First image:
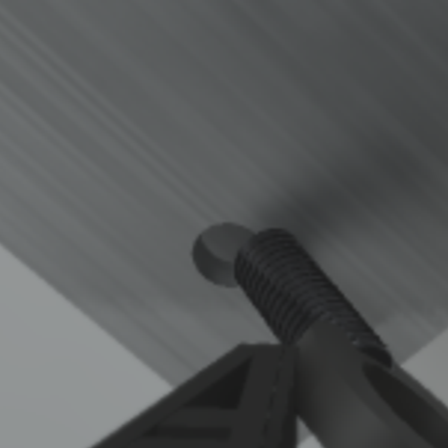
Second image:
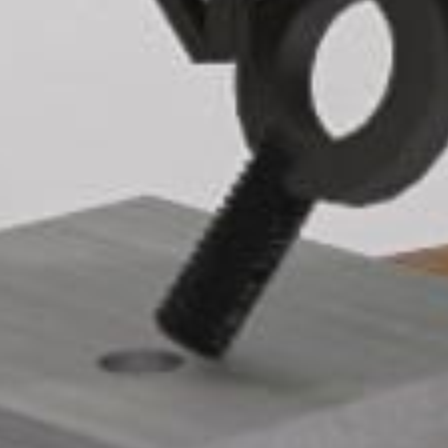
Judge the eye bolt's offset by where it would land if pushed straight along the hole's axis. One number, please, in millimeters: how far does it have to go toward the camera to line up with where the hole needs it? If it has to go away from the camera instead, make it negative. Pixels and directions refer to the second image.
+0.7 mm
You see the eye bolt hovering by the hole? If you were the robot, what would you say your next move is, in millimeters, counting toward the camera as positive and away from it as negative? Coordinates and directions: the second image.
+0.7 mm
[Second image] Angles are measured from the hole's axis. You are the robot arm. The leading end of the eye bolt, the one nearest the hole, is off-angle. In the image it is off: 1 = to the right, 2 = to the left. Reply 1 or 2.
2
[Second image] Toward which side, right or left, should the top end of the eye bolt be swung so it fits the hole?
left
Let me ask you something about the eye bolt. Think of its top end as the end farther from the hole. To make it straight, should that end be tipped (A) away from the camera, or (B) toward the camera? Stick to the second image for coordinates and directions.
A
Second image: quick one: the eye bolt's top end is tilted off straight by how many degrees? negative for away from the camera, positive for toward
+5.6°
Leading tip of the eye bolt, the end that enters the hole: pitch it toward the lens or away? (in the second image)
Toward the lens
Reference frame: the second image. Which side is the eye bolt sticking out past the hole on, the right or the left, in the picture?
right
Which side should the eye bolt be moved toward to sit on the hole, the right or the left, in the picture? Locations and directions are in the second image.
left
